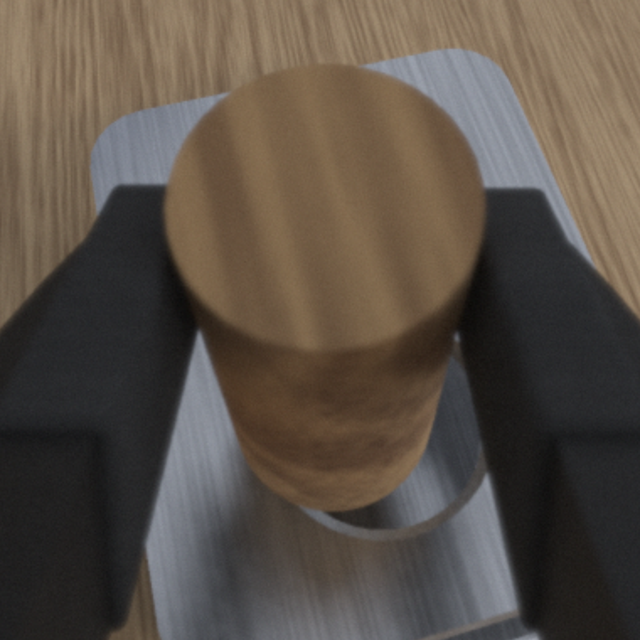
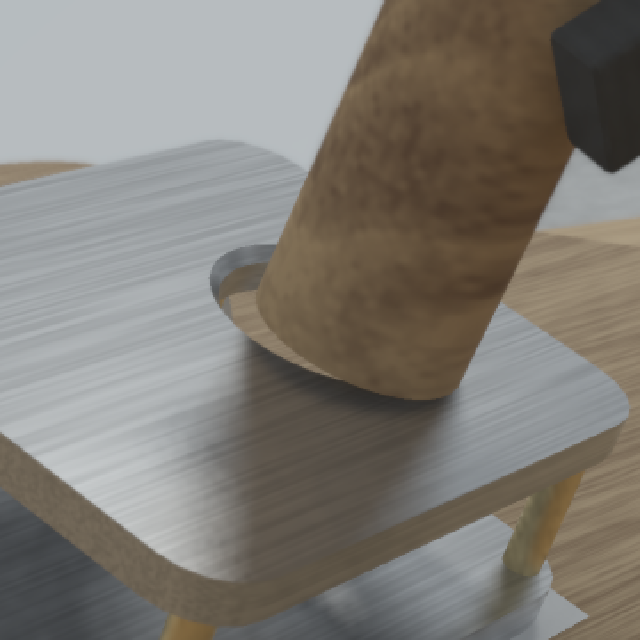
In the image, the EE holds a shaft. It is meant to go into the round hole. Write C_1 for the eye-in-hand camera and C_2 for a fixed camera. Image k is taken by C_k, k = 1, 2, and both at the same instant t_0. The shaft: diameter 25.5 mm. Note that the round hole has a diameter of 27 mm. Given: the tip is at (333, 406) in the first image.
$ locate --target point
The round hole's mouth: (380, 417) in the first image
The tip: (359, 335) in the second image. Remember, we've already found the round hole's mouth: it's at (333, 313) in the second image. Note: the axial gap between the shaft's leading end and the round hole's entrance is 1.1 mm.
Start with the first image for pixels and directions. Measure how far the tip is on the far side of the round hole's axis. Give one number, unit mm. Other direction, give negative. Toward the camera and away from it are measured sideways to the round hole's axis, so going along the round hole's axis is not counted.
0.5

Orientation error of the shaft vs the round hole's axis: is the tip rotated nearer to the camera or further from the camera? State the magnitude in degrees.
further, 4°

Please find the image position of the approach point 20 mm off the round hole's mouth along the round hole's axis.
(387, 355)

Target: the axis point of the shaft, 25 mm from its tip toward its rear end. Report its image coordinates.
(330, 340)

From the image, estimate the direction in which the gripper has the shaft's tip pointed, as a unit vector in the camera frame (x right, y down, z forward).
[-0.01, 0.54, 0.84]

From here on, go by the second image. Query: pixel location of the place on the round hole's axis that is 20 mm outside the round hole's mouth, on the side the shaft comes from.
(389, 164)

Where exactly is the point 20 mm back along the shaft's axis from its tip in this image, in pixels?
(429, 186)

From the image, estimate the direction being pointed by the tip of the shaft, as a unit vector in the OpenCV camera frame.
[-0.40, 0.79, 0.46]

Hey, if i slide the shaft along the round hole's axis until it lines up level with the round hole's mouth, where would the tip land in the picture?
(356, 343)

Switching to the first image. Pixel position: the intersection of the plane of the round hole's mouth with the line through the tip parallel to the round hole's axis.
(333, 409)
